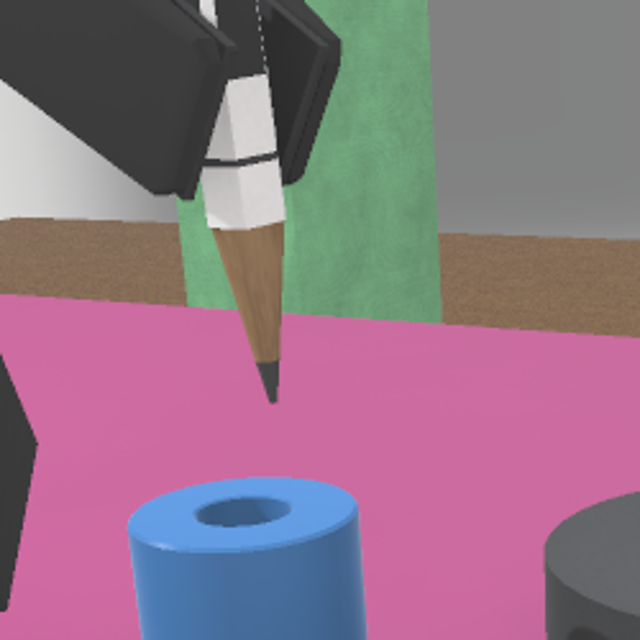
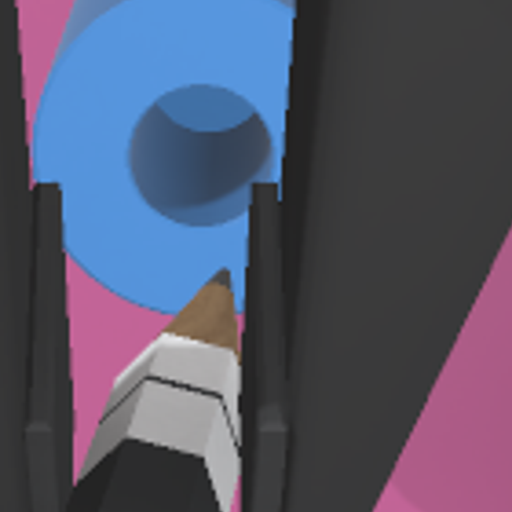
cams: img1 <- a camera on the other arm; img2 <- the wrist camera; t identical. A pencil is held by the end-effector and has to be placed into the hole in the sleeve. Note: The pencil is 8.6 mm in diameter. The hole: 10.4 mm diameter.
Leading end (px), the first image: [273, 402]
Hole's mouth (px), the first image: [243, 510]
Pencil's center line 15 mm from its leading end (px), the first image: [253, 260]
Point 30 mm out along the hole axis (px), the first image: [215, 227]
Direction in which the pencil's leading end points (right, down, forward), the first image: [0.07, 0.88, 0.47]
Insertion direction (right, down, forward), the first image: [0.04, 0.93, 0.37]
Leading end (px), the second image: [224, 273]
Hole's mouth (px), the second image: [201, 159]
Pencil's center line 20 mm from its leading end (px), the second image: [183, 402]
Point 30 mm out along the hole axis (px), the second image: [187, 307]
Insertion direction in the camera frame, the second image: [0.05, -0.49, 0.87]
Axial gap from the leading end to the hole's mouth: 12.1 mm
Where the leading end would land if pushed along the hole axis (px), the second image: [226, 217]
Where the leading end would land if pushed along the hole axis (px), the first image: [283, 513]

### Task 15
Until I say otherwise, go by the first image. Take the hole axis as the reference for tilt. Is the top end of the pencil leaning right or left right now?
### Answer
Left

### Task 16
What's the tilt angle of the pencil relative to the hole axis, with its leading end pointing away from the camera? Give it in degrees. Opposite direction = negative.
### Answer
6

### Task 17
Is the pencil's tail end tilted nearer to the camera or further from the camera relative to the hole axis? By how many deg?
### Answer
6° nearer

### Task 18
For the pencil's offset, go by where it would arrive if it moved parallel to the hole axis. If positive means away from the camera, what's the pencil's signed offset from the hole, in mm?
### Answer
-2.1 mm
